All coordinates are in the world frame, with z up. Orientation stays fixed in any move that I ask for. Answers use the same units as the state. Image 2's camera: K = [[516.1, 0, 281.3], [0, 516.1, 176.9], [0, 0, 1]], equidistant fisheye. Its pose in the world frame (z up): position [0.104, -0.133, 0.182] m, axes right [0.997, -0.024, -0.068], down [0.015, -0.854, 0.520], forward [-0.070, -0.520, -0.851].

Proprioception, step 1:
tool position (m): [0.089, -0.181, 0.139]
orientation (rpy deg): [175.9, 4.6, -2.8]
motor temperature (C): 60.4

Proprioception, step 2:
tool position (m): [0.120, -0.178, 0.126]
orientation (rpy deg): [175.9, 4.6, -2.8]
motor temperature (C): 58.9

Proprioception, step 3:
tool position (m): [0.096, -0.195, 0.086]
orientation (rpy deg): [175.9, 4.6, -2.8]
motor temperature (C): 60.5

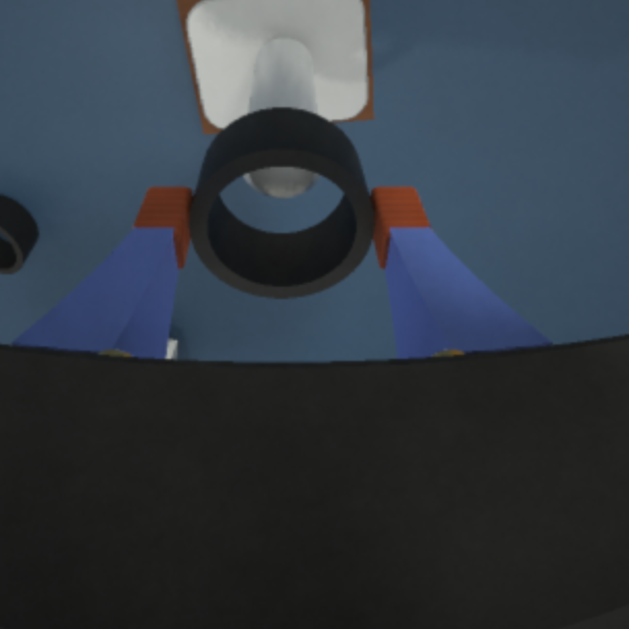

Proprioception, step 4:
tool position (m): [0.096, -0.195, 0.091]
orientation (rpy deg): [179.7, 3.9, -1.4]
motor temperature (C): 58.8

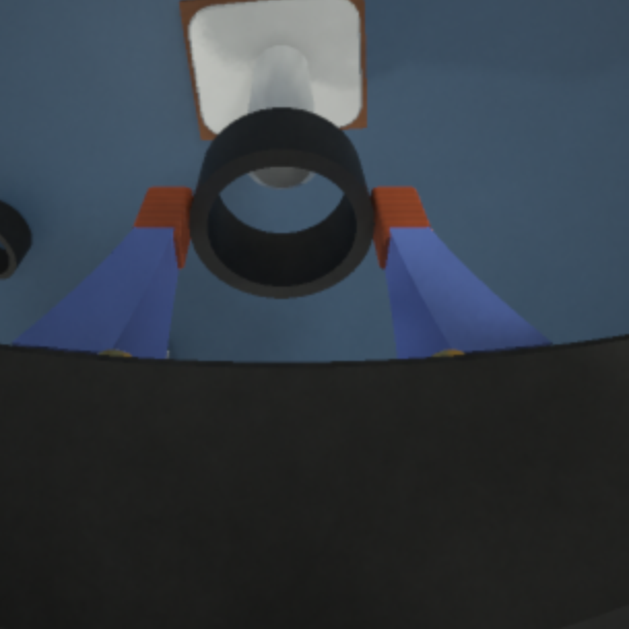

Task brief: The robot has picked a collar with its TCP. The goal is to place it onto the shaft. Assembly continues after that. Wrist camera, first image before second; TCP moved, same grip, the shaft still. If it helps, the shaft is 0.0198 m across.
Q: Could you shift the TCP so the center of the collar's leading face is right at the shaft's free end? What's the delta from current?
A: [0.000, 0.001, -0.007]
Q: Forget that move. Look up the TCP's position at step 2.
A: [0.120, -0.178, 0.126]
